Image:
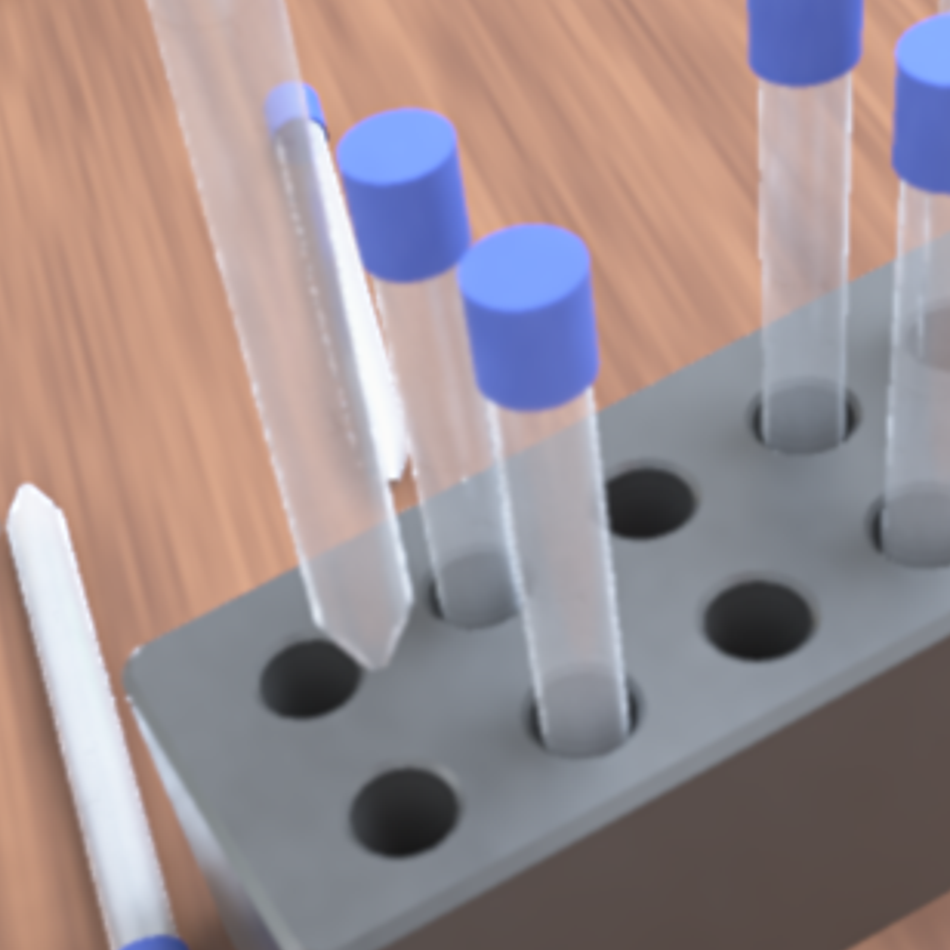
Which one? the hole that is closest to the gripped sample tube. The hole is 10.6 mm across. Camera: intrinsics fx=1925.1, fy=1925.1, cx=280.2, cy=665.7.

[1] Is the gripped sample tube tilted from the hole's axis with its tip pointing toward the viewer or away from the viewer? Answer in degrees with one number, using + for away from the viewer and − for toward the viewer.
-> 0.0

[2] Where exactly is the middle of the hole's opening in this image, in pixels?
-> (402, 807)

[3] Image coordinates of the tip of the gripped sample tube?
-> (376, 660)

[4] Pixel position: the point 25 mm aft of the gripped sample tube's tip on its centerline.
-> (325, 451)

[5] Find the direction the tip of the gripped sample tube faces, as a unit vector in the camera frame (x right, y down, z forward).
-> [0.19, 0.63, 0.75]

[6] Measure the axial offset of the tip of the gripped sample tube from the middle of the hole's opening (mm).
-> 21.7

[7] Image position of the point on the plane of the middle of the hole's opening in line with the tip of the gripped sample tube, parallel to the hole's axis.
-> (413, 805)
